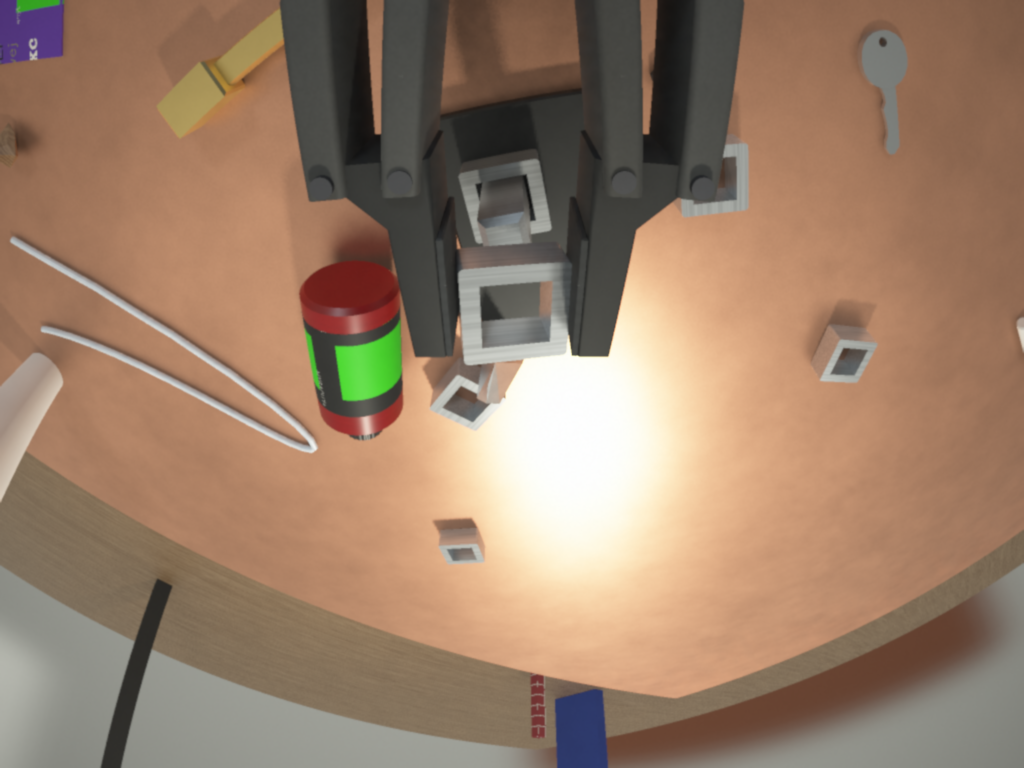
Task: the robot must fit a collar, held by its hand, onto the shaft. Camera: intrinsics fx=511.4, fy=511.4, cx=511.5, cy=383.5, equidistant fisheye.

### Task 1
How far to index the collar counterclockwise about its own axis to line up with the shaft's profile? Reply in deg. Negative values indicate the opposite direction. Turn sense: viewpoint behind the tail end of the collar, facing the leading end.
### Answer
+11

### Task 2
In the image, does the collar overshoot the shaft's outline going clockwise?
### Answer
Yes.

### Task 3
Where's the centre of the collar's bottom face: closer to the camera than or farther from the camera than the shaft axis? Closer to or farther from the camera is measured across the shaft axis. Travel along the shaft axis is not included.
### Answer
farther

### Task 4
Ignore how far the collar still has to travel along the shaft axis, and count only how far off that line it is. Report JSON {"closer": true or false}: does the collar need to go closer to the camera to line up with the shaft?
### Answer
{"closer": true}

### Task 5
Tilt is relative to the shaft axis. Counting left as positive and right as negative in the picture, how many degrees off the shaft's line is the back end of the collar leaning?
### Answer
-9°

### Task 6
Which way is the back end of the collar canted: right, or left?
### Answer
It's canted right.

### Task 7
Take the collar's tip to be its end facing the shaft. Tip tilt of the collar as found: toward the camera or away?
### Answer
As found, the tip is tilted 4° away from the camera.

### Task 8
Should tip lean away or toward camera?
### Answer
toward

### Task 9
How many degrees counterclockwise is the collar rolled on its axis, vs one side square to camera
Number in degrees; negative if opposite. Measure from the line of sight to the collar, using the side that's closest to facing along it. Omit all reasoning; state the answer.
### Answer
-16
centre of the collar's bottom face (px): (507, 290)
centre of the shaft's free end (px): (505, 240)
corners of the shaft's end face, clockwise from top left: (485, 228), (518, 222), (524, 251), (492, 257)
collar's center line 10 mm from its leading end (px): (514, 310)
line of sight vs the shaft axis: 26 deg
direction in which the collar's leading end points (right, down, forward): [-0.17, -0.61, 0.77]
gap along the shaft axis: 16.9 mm
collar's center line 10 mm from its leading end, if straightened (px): (507, 312)
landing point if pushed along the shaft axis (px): (508, 259)
